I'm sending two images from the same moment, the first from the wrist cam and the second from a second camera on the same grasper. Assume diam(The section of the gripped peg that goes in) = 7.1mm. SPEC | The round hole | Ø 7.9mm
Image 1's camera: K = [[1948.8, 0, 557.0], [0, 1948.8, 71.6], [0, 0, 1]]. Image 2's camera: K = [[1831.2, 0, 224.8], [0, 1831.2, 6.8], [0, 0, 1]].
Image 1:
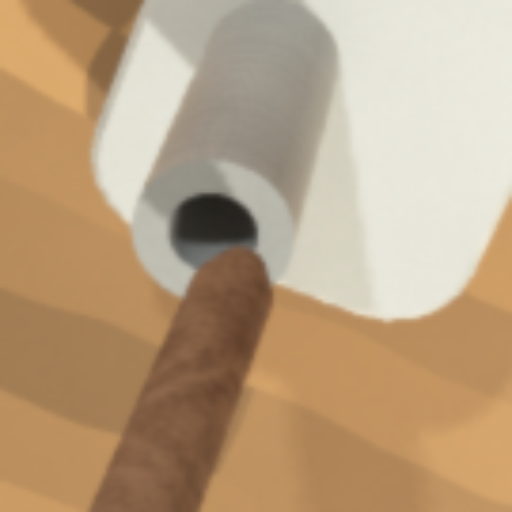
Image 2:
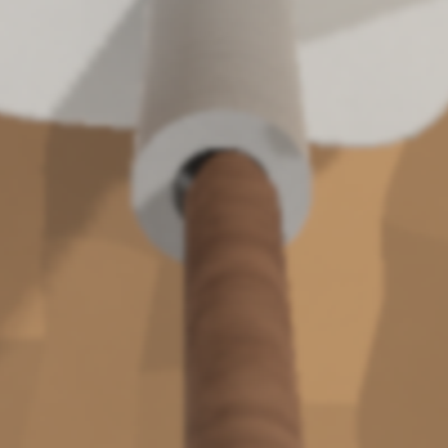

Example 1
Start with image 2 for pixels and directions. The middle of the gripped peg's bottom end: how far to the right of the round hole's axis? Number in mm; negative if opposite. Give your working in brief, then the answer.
Tip at [230, 176], round hole at [221, 191]
Gap along the axis ≈ 3.6 mm
Pushed straight in, it lands at [230, 155]
Its miss has a component of 9.2 px right
Scale that way ≈ 12.83 px/mm
Offset = 9.2 / 12.83 = 0.7 mm
So: 0.7
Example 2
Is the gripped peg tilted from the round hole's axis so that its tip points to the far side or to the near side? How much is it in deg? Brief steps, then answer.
Tip at [230, 176]
30 mm back along its center line: [242, 422]
If it were straight, that would be at [235, 406]
The difference has a component of 16.8 px to the far side
At about 13.84 px/mm, that's 16.8 / 13.84 = 1.2 mm
Its rear end leans asin(1.2 / 30) = 2° that way, so its tip points to the near side
So: Near side, 2°
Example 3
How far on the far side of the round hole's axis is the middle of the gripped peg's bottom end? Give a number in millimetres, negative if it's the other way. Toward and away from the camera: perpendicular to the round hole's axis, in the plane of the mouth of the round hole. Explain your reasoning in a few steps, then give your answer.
Image 2: tip at [230, 176], round hole at [221, 191]
Image 1: tip at [241, 269], round hole at [213, 233]
Let g be the gap along the axis, d the offset away from image 2's camera, and s the offset to the right in image 2
s ≈ 0.7 mm
In image 2 it looks -1.2 mm out along the axis: 0.47 g + 0.88 d = -1.2
In image 1 it looks 3.2 mm across the axis (right is positive): -1.0 d + 0.07 s = 3.2
Solving: g = 3.3 mm, d = -3.2 mm
So: -3.2
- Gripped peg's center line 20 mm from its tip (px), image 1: [190, 396]
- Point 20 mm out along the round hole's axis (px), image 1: [171, 353]
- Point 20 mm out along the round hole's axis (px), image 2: [223, 330]
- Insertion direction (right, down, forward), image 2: [-0.01, -0.38, 0.93]
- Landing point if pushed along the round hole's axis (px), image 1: [247, 250]
